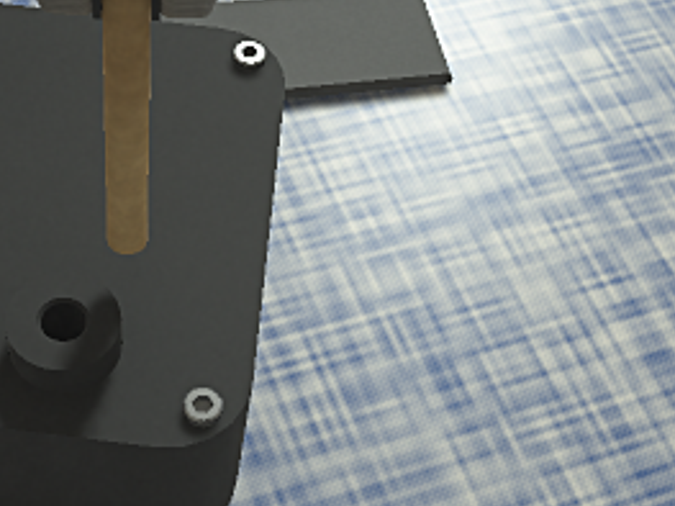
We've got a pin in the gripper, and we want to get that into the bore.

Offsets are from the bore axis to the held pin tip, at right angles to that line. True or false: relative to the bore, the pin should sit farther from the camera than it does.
False
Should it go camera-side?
Yes.
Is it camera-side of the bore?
No.
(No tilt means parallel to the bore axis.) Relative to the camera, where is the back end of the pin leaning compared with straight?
Away from the camera
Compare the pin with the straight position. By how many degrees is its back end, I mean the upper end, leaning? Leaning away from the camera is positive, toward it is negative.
+8°
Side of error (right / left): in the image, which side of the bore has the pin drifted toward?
Right
